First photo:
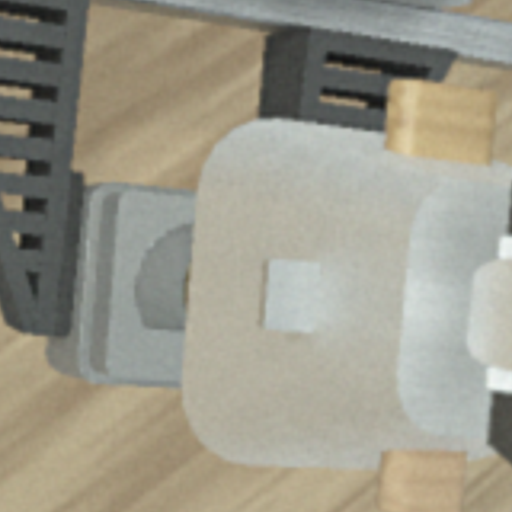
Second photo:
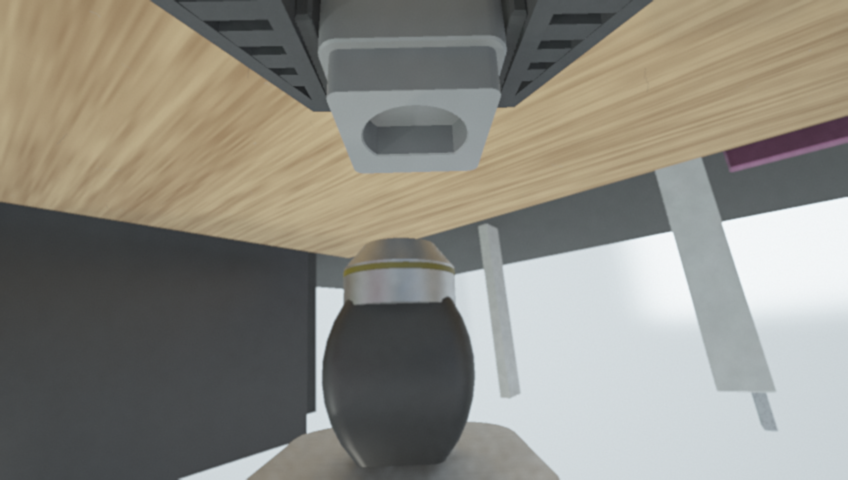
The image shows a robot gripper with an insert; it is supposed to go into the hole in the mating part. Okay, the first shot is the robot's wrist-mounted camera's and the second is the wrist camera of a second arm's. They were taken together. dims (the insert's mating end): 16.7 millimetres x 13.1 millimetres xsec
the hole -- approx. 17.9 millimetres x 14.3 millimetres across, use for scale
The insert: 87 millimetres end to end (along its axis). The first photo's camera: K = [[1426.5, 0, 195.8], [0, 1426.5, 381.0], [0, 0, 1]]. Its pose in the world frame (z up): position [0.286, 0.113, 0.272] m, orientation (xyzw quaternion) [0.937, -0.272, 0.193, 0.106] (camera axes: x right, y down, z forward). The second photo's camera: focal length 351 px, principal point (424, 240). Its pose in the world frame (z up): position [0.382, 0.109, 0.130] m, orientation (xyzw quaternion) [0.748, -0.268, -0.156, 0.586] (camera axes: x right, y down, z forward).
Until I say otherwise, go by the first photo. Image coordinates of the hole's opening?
(199, 290)
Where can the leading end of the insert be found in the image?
(236, 291)
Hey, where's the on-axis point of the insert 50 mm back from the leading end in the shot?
(458, 309)
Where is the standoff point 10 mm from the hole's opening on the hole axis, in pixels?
(228, 293)
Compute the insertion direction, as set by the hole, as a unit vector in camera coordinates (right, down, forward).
[-0.38, -0.09, 0.92]
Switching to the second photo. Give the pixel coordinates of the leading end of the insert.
(399, 247)
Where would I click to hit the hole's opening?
(415, 139)
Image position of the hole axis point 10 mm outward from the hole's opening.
(416, 193)
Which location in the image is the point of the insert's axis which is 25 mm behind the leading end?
(401, 423)
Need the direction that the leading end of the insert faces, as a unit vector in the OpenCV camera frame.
[-0.03, -0.96, 0.27]
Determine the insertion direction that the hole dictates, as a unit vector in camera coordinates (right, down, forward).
[-0.03, -0.96, 0.27]
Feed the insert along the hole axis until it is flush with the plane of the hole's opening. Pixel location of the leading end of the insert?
(397, 138)
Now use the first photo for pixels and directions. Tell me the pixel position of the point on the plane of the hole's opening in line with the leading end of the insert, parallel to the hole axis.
(178, 286)
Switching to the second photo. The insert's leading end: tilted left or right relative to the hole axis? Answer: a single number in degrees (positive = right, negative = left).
0
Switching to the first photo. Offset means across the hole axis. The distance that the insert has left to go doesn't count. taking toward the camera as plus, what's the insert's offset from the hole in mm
+3.0 mm
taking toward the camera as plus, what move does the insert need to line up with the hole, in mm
-3.0 mm
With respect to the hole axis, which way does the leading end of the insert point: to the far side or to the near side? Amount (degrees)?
0°
